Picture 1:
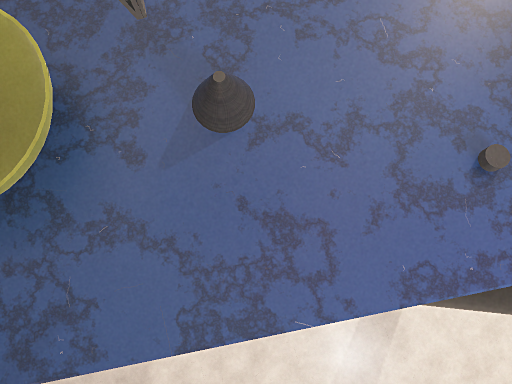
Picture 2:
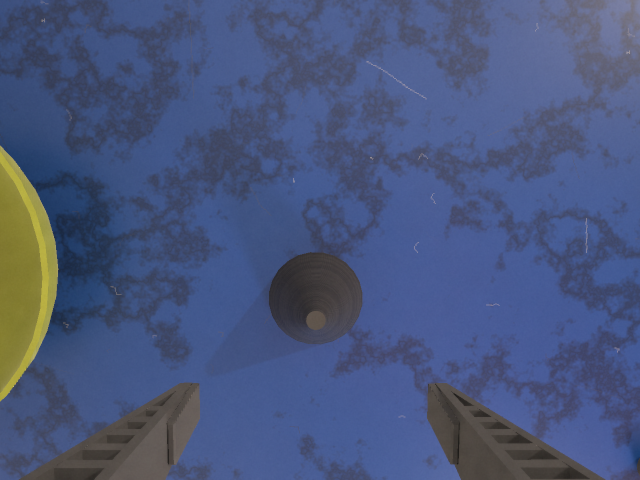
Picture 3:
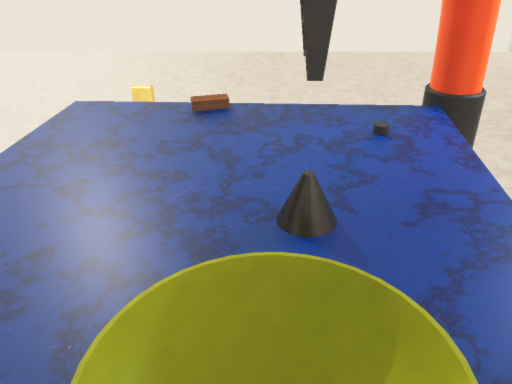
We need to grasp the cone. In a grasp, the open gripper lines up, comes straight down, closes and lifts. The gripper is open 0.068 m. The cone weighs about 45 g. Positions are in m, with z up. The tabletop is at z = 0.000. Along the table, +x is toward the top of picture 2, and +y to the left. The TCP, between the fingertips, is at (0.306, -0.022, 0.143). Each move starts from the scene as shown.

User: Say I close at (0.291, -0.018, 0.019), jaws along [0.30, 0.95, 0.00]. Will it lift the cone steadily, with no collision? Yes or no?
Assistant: No

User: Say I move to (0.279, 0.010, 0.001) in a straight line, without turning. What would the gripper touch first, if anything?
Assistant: The cone

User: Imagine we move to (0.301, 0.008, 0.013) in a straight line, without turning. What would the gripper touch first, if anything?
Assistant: The cone

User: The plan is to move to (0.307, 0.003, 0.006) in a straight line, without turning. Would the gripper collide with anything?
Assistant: Yes
